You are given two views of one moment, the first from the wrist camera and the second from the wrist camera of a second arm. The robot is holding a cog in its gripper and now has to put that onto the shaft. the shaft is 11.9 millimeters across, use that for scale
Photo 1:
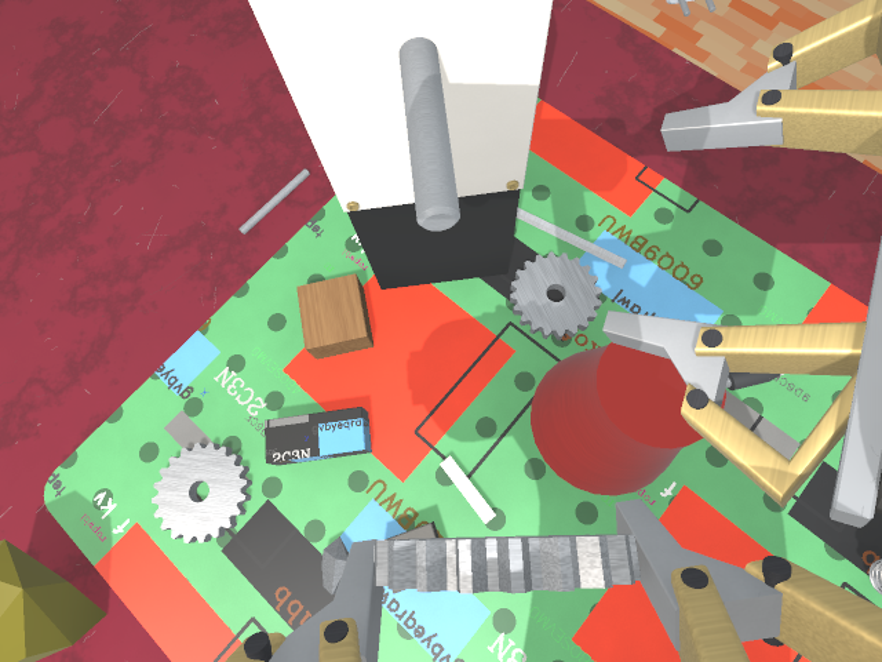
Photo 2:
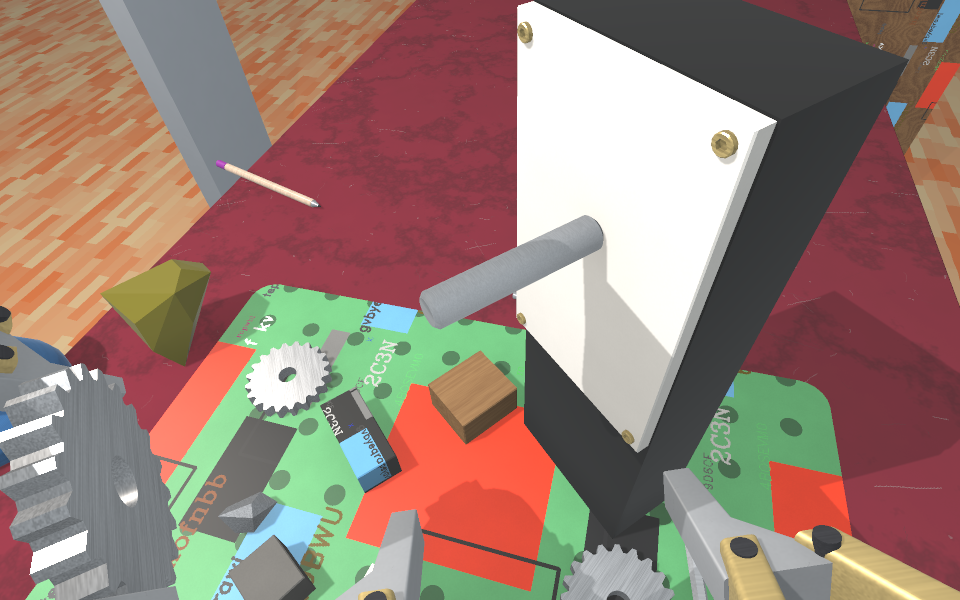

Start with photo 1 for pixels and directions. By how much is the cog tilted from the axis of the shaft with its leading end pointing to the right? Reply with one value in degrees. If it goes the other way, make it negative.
5
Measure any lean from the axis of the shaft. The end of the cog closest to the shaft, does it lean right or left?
It leans right.
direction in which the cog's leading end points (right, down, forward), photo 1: [-0.02, -0.93, 0.35]
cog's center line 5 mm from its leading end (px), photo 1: (502, 561)
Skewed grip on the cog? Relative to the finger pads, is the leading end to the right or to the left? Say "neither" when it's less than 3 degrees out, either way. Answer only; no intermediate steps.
right
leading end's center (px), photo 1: (501, 537)
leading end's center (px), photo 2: (124, 481)
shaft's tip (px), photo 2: (427, 312)
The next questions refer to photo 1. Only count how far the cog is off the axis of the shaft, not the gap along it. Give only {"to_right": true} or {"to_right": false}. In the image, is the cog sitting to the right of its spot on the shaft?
{"to_right": true}
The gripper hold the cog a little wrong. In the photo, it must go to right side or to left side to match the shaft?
Left side
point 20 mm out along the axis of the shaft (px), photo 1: (447, 290)
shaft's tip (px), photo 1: (439, 222)
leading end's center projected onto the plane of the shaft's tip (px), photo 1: (458, 221)
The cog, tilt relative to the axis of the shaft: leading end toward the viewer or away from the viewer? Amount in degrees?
3 degrees away
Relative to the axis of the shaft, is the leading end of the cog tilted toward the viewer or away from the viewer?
away
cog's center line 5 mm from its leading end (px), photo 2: (100, 490)
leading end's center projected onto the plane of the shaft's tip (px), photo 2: (436, 325)
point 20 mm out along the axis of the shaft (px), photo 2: (361, 344)
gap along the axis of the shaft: 81.2 mm
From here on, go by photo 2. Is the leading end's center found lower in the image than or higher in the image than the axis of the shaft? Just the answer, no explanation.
lower
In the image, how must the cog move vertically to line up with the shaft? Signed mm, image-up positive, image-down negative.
+4.4 mm
